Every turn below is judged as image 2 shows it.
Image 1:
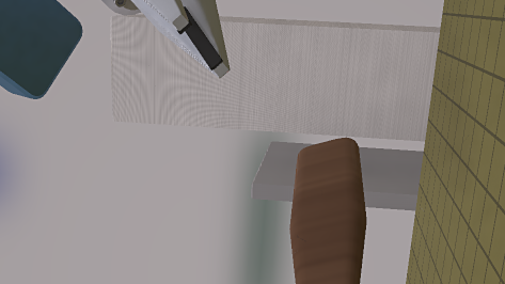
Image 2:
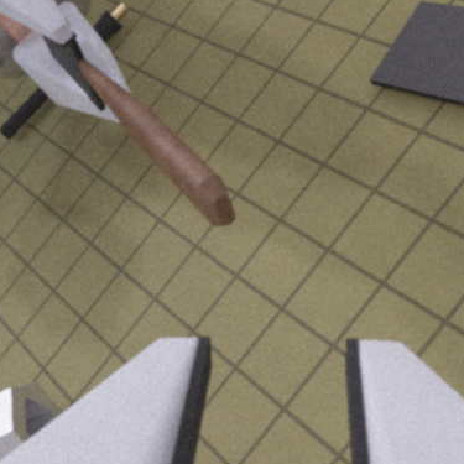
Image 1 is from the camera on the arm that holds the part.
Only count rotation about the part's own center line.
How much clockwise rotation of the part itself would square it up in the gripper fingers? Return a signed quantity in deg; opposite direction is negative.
-14
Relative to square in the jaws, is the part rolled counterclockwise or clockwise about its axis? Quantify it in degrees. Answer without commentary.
Clockwise, 14°
